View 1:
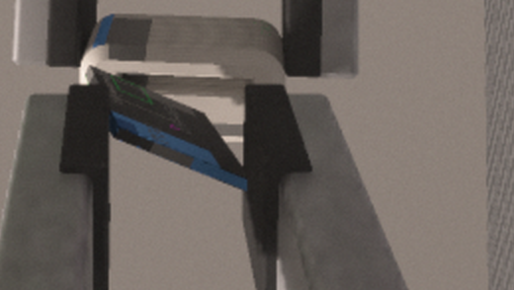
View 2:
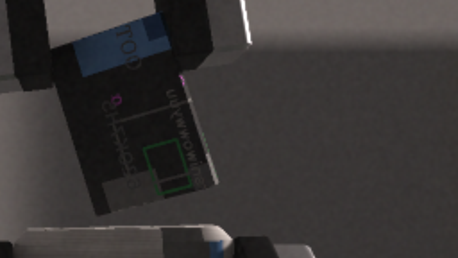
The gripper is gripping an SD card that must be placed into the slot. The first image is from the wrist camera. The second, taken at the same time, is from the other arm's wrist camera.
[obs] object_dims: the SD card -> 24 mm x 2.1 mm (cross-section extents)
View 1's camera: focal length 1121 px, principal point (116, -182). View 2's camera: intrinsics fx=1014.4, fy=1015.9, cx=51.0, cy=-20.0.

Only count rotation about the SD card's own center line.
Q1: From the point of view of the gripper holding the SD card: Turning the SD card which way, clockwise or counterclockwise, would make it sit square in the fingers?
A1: counterclockwise

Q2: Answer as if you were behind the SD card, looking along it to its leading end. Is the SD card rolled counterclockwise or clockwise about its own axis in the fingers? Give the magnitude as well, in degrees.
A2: clockwise, 25.7 degrees

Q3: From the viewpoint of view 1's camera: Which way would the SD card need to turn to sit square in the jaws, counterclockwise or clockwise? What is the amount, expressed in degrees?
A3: counterclockwise, 25.7 degrees

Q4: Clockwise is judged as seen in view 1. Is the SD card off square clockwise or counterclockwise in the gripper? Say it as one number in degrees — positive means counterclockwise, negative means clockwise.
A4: -25.7
